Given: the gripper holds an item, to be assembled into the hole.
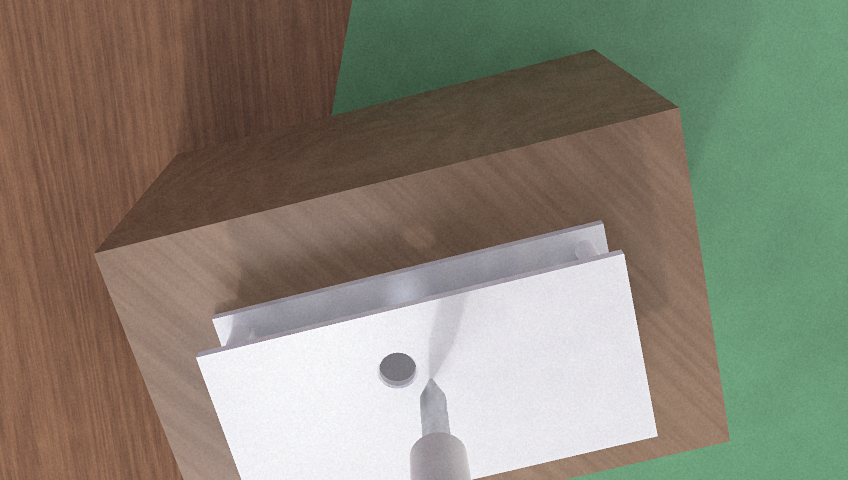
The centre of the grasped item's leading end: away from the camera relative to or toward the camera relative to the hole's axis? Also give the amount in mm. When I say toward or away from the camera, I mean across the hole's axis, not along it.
Away, 3 mm
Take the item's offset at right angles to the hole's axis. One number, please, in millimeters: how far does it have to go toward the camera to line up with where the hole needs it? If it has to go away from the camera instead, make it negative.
+3 mm
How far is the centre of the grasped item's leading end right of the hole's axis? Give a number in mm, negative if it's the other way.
7
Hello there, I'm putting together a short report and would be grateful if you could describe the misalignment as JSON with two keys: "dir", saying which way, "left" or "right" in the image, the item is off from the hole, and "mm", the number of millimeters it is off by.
{"dir": "right", "mm": 7}
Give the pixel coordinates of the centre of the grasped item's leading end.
[430, 379]
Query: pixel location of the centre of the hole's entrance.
[397, 370]
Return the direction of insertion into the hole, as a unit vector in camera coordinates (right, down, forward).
[-0.04, -0.34, 0.94]
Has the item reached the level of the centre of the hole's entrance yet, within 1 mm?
Yes
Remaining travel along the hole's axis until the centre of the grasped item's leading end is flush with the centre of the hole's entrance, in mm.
0 mm
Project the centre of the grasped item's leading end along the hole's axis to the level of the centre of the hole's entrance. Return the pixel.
[430, 379]
